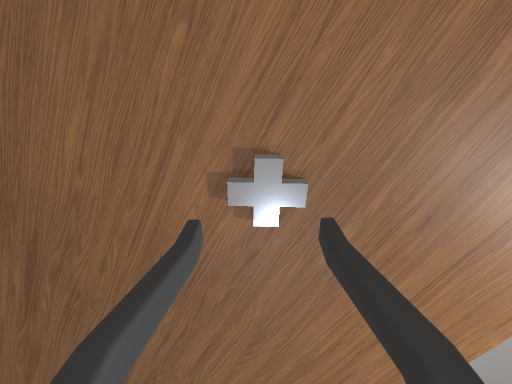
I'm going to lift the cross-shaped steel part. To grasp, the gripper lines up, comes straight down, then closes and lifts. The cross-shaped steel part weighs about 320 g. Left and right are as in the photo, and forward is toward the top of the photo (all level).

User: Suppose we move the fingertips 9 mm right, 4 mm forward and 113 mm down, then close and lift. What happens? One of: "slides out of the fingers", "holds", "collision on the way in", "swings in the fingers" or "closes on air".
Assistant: holds
